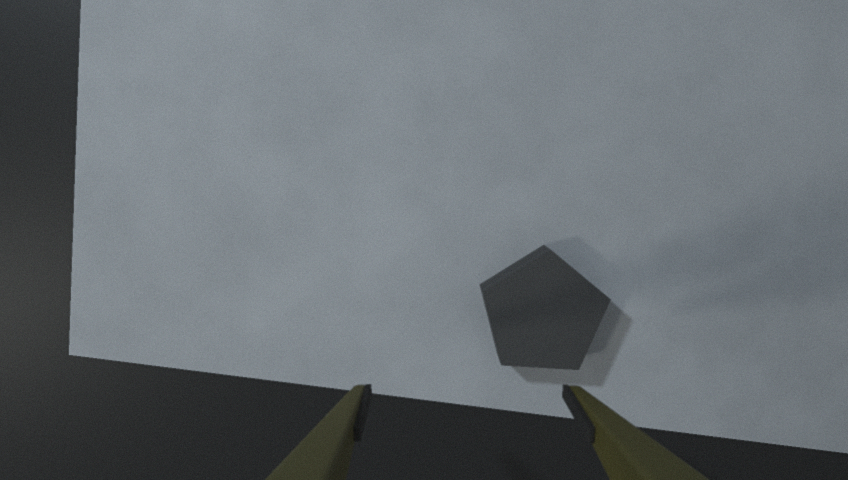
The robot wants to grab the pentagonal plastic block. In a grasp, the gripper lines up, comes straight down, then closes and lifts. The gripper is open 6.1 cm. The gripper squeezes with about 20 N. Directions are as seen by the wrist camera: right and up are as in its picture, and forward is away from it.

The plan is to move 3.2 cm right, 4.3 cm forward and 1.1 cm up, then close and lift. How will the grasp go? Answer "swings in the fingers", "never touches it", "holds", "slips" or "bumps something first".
holds
